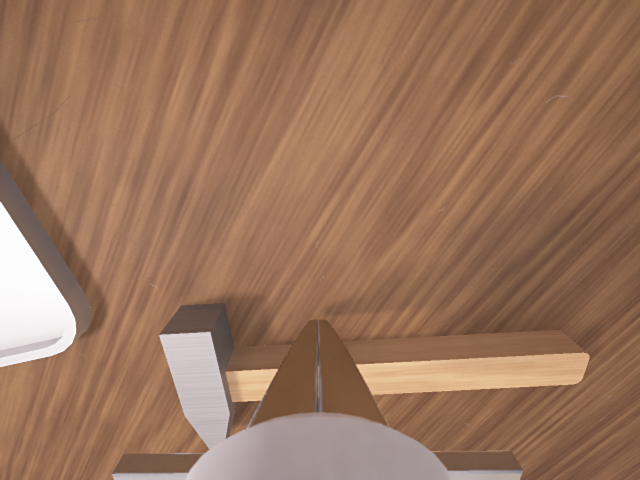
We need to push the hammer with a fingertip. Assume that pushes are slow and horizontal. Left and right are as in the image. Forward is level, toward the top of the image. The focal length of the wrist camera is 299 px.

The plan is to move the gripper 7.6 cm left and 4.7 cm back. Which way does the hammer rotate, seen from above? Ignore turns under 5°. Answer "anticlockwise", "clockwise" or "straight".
straight

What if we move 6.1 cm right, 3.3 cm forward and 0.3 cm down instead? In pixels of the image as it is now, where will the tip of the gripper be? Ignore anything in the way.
(446, 260)

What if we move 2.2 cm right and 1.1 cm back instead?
(361, 340)

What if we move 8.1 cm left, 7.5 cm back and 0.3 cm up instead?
(180, 433)

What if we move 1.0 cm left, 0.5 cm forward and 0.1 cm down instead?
(297, 314)

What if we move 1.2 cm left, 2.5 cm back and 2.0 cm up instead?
(292, 393)
